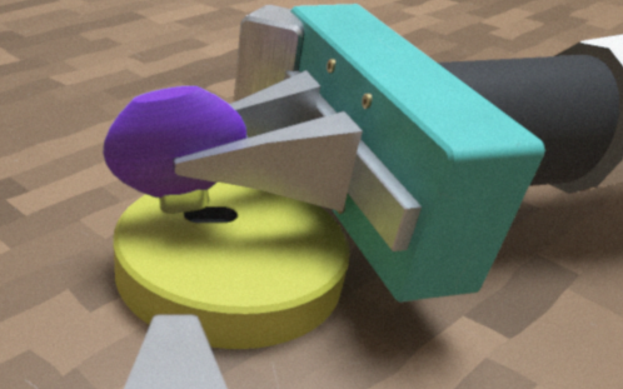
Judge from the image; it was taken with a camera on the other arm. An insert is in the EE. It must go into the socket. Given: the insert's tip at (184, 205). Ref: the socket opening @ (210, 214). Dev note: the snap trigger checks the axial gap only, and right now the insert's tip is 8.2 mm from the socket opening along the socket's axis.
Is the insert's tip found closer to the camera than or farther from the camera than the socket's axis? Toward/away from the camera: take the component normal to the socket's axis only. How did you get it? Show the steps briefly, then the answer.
Tip at (184, 205), socket at (210, 214)
Gap along the axis ≈ 8.2 mm
Pushed straight in, it lands at (184, 222)
Its miss has a component of 9.2 px closer to the camera
Scale that way ≈ 1.27 px/mm
Offset = 9.2 / 1.27 = 7.2 mm
So: Closer
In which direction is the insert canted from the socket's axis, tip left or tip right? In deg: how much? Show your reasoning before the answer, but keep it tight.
Tip at (184, 205)
30 mm back along its center line: (172, 135)
If it were straight, that would be at (187, 134)
The difference has a component of 14.9 px left
At about 2.65 px/mm, that's 14.9 / 2.65 = 5.6 mm
Its top leans asin(5.6 / 30) = 11° that way, so its tip points right
So: Right, 11°
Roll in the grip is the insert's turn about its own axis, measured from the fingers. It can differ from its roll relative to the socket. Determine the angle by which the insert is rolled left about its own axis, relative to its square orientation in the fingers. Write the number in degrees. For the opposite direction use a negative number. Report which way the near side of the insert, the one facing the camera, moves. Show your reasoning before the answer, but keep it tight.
Across its tip, its midline runs from (161, 209) to (208, 201)
Square in the fingers, that would run from (162, 211) to (207, 199)
So it's rolled about 9° left
So: 9
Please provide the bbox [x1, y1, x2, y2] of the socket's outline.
[183, 206, 238, 223]
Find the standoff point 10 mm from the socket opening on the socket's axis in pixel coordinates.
(212, 193)
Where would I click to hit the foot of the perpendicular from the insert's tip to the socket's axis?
(212, 197)
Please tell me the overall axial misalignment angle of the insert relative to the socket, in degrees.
11°
